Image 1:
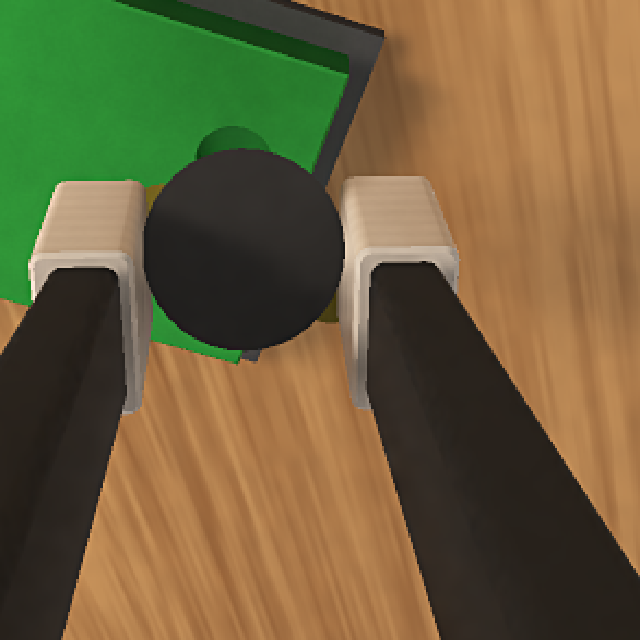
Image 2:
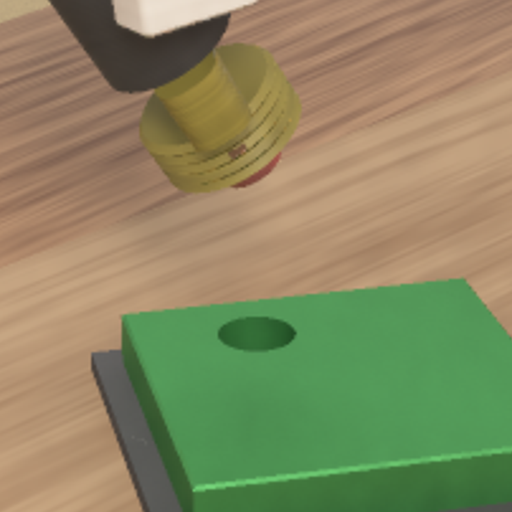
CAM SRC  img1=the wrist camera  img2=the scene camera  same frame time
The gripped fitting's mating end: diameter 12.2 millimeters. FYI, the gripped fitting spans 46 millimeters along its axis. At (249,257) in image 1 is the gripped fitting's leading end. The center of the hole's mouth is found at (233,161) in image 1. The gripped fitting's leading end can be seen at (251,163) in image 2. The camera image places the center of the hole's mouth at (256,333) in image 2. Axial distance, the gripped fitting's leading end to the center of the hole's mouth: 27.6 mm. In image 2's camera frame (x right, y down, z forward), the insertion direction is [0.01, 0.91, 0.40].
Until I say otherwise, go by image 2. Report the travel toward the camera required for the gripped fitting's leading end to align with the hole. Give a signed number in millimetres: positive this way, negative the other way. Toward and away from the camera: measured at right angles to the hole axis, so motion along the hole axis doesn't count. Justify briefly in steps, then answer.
Image 2: tip at (251,163), hole at (256,333)
Image 1: tip at (249,257), hole at (233,161)
Let g be the gap along the axis, d the offset away from image 2's camera, and s the offset to the right in image 2
s ≈ -0.7 mm
In image 2 it looks 26.5 mm out along the axis: 0.9 g + 0.44 d = 26.5
In image 1 it looks 3.9 mm across the axis (right is positive): 0.91 d - 0.41 s = 3.9
Solving: g = 27.5 mm, d = 4.0 mm
Answer: 4.0
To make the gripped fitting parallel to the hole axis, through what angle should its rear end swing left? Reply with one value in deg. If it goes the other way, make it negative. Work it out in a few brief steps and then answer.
Tip at (251,163)
20 mm back along its center line: (188,72)
If it were straight, that would be at (250,41)
The difference has a component of 62.3 px left
At about 6.6 px/mm, that's 62.3 / 6.6 = 9.4 mm
Its rear end leans asin(9.4 / 20) = 28° that way, so its tip points right
Answer: -28
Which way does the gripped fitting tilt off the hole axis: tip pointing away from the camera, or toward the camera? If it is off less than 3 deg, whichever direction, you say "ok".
away
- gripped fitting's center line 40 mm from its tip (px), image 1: (244,251)
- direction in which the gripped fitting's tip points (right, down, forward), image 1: [0.01, -0.01, 1.00]
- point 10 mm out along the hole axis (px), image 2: (256,276)
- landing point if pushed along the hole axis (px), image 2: (252,322)
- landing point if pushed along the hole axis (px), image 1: (257,169)
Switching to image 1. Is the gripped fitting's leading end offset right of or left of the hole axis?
right
